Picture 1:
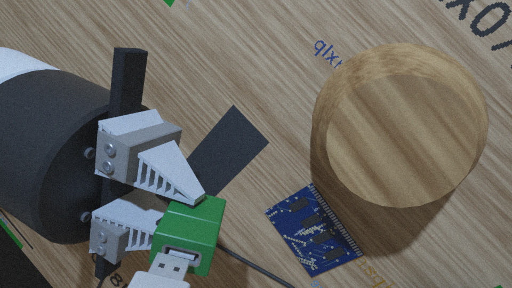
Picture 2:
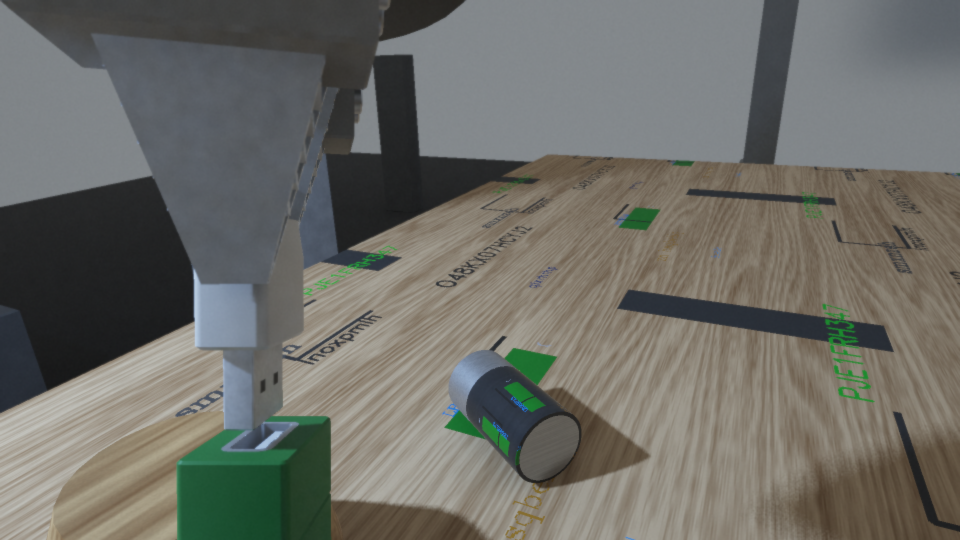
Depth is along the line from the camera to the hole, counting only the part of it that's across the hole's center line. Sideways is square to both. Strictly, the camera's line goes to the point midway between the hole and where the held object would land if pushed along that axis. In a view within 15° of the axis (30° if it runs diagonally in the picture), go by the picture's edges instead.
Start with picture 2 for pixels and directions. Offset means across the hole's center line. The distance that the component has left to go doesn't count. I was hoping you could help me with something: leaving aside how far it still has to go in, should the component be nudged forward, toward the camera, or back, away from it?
back
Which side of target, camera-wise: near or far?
Near.
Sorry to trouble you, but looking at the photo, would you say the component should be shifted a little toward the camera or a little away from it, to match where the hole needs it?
away
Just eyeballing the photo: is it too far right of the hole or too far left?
It's too far left.
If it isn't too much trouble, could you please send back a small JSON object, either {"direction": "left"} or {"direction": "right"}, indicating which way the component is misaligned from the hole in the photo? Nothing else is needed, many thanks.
{"direction": "left"}
